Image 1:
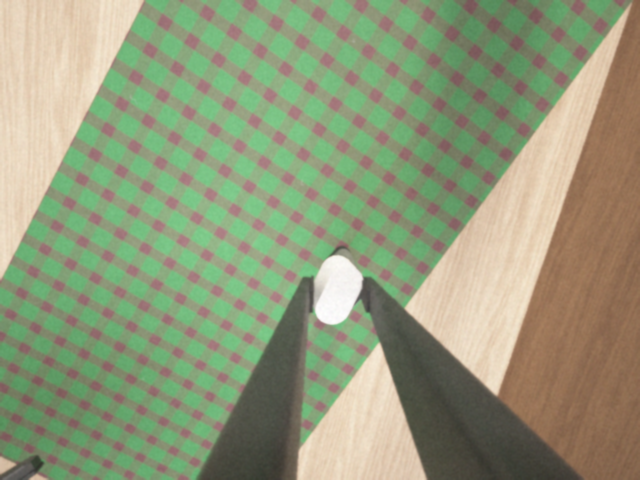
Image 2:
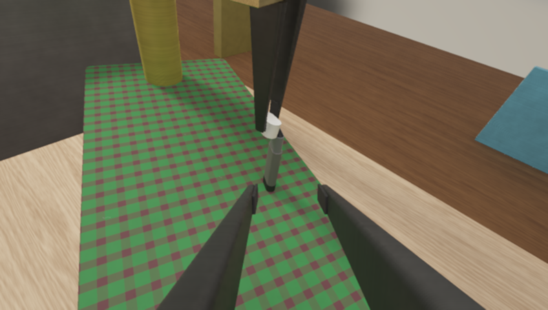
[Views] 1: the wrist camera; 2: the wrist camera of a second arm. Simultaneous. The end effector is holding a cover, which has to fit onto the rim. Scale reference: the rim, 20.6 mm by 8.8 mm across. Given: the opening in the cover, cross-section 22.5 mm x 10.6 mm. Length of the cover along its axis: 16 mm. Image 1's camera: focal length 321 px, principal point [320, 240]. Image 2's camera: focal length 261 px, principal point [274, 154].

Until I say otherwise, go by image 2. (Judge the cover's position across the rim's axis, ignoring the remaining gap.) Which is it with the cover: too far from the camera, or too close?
Too close to the camera, 4.1 mm.
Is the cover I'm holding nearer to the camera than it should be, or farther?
It's nearer than it should be.
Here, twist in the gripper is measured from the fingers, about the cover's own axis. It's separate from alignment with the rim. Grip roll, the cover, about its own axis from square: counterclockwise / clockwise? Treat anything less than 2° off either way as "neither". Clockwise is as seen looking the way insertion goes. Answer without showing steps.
Clockwise
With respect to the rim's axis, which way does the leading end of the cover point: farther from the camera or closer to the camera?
Closer
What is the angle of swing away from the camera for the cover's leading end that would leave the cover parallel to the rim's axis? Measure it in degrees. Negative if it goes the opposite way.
+8
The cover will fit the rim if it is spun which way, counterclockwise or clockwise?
clockwise
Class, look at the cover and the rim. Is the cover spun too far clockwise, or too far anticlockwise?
anticlockwise
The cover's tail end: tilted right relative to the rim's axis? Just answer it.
Yes
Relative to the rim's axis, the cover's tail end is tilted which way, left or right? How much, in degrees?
Right, 9°
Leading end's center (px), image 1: [330, 282]
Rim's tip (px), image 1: [348, 300]
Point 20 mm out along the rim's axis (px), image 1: [354, 317]
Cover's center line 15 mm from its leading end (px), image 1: [338, 295]
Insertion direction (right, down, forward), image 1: [-0.02, -0.18, 0.98]
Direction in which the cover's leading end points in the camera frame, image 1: [-0.21, -0.26, 0.94]
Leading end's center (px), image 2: [265, 131]
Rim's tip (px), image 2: [278, 132]
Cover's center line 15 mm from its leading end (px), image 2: [270, 118]
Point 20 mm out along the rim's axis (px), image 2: [281, 116]
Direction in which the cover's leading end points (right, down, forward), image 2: [-0.29, 0.79, 0.54]
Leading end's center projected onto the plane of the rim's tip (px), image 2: [265, 132]
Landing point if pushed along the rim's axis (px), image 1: [330, 280]
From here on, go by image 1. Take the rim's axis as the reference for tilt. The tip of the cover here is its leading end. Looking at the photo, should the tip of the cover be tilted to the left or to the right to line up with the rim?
To the right.
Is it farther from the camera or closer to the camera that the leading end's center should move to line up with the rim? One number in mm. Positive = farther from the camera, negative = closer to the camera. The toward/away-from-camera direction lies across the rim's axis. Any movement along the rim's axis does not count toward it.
+11.8
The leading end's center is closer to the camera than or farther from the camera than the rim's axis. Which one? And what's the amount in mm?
Closer, 11.8 mm
